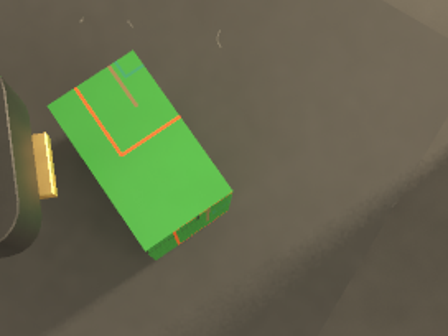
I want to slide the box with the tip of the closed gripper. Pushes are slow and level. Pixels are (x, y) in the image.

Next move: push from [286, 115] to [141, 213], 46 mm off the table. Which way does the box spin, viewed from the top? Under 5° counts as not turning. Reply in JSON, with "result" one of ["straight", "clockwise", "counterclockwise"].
{"result": "clockwise"}

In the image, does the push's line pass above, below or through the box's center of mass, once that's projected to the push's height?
Below it

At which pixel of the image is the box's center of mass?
[145, 162]

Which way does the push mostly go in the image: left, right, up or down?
left
